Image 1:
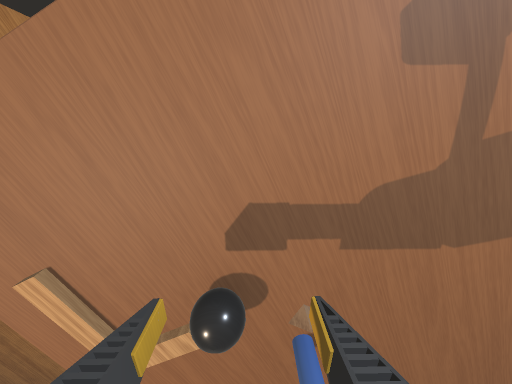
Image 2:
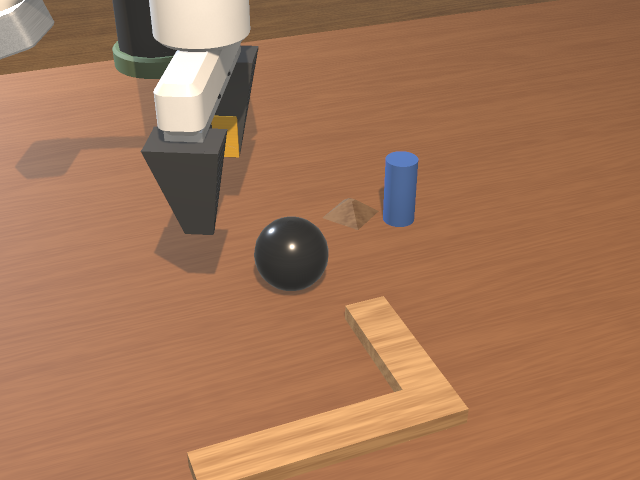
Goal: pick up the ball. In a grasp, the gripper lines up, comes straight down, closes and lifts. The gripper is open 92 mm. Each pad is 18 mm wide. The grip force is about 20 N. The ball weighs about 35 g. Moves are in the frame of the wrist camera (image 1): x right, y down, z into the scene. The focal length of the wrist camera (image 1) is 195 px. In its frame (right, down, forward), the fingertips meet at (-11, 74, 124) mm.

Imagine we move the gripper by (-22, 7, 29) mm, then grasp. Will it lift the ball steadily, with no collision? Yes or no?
No

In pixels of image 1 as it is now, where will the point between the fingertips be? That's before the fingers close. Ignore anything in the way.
(214, 295)

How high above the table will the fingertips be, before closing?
31 mm
